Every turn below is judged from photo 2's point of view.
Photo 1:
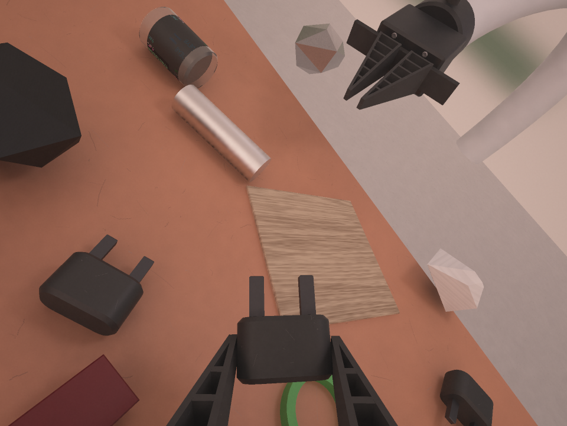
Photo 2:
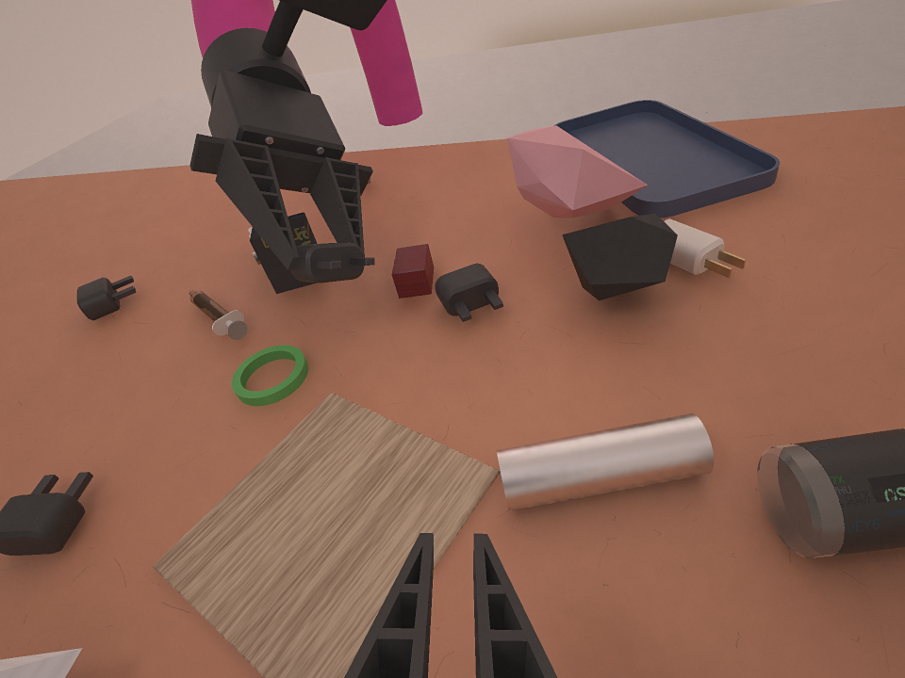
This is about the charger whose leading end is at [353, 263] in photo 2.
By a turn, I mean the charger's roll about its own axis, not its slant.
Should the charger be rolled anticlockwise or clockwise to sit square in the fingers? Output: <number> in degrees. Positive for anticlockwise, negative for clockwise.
-7.3
